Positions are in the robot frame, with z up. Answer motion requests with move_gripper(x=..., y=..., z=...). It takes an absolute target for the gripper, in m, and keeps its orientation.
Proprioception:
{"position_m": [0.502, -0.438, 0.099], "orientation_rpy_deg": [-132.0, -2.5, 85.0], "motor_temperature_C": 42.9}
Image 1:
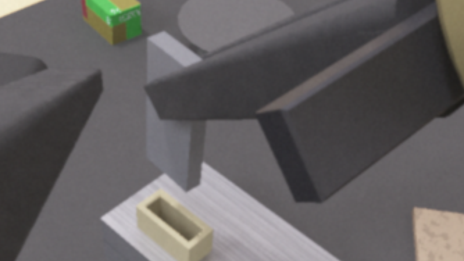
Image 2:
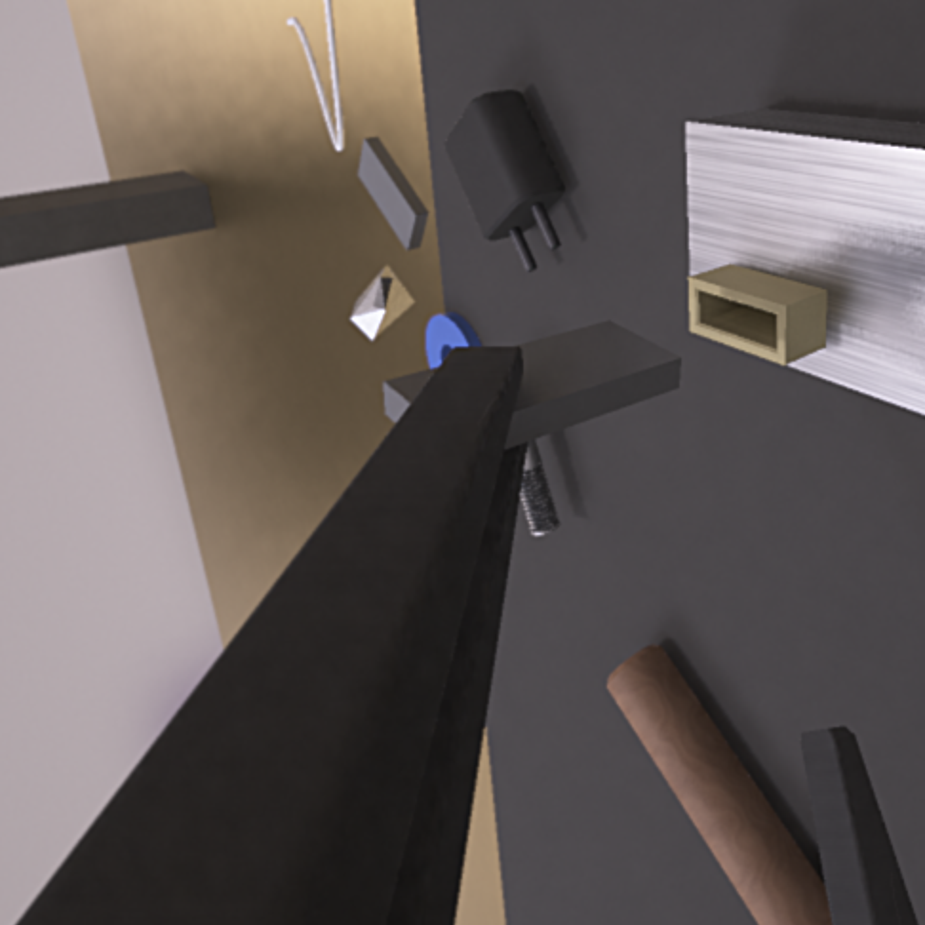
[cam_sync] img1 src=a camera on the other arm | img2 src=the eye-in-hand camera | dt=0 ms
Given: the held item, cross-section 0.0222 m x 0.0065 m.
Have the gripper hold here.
move_gripper(x=0.502, y=-0.438, z=0.099)

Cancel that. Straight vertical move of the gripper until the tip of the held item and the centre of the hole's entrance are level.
move_gripper(x=0.502, y=-0.438, z=0.073)

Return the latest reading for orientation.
[-132.0, -2.5, 85.0]
